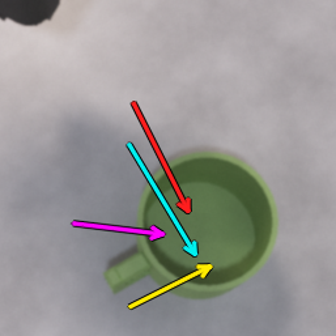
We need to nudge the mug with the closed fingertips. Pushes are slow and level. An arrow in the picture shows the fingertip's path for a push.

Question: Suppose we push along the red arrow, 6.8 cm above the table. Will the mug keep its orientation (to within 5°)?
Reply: Yes
